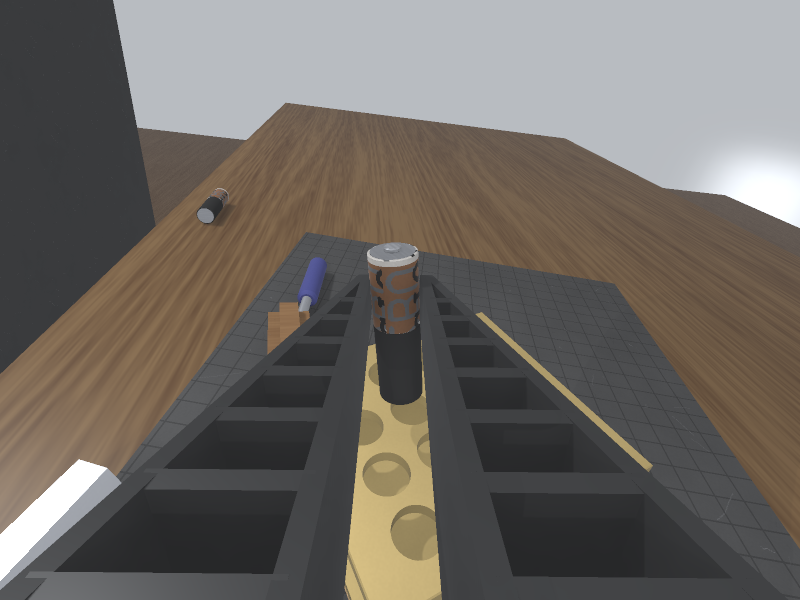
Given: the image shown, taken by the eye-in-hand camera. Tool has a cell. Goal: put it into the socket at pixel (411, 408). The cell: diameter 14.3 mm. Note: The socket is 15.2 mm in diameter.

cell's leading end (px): (401, 391)
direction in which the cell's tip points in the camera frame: [0.06, 0.89, 0.46]

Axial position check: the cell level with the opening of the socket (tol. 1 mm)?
no
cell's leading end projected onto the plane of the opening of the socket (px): (399, 420)

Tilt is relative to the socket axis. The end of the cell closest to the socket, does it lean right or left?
It leans right.

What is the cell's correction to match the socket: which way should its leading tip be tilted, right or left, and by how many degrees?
Left, 6 degrees

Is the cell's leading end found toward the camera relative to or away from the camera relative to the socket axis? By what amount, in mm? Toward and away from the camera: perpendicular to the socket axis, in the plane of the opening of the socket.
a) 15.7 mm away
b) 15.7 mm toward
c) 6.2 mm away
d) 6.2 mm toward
d

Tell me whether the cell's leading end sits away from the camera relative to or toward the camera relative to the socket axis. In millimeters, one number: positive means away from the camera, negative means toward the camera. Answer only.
-6.2

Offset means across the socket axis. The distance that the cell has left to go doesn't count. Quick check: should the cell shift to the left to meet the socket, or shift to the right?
It should shift to the right.

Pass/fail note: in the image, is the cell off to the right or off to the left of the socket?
Off to the left

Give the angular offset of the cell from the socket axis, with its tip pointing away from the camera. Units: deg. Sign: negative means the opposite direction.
-7
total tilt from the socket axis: 9 deg
